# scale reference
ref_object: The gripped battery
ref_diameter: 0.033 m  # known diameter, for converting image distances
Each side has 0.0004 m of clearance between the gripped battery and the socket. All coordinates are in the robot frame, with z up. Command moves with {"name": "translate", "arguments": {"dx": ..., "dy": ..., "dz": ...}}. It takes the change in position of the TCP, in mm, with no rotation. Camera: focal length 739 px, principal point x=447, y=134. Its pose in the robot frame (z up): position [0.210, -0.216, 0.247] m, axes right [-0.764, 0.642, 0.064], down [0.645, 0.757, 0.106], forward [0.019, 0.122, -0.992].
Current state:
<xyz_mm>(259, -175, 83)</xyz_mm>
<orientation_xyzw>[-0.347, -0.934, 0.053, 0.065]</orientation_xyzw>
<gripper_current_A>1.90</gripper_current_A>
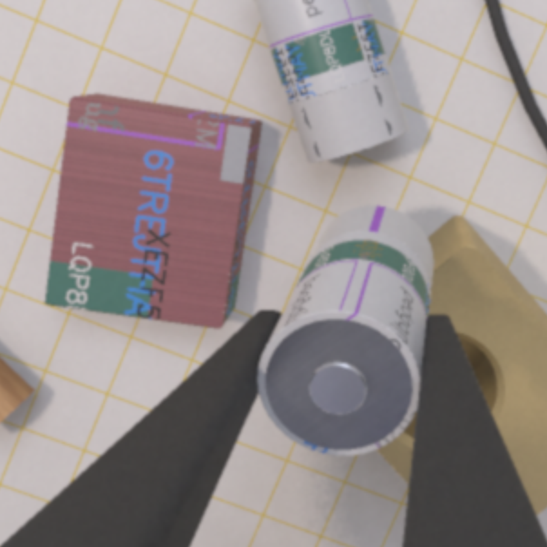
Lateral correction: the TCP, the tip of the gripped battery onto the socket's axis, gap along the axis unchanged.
{"name": "translate", "arguments": {"dx": 12, "dy": 43, "dz": 0}}
